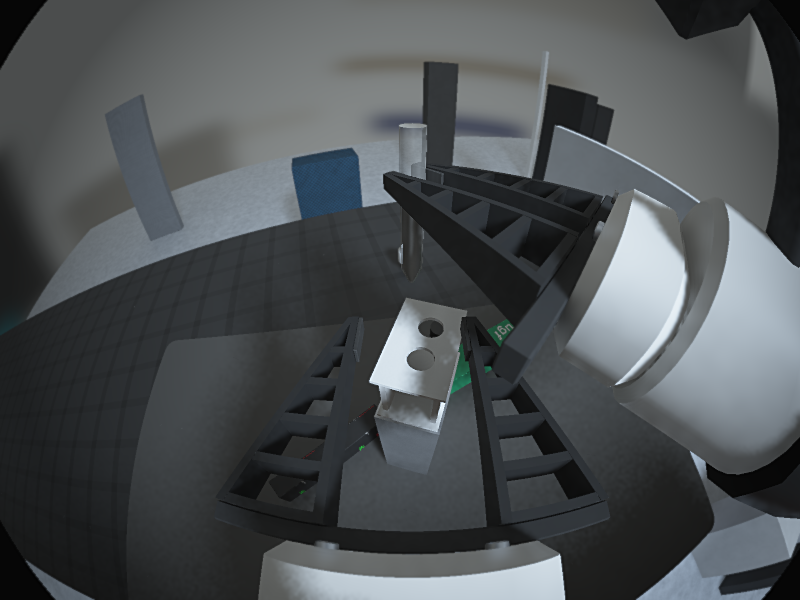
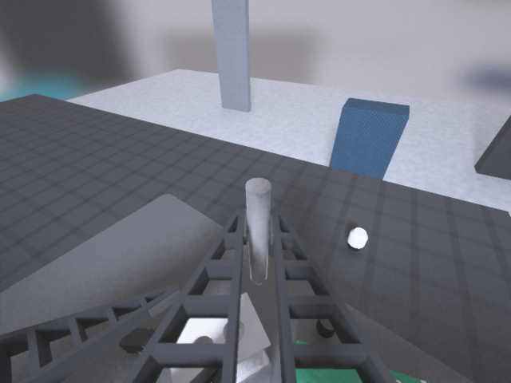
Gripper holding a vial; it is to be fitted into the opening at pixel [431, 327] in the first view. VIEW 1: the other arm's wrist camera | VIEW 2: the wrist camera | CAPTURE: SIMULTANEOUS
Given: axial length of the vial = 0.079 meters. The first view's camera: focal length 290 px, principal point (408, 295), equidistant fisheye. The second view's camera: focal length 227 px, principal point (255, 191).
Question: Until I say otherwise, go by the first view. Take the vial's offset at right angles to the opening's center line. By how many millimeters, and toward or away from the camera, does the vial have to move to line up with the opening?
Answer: 27.1 mm toward the camera.
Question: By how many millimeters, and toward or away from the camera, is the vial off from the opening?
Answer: 27.1 mm away from the camera.
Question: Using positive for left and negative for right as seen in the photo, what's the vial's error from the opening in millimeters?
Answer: +10.7 mm
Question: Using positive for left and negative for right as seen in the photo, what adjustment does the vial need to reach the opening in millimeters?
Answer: -10.7 mm
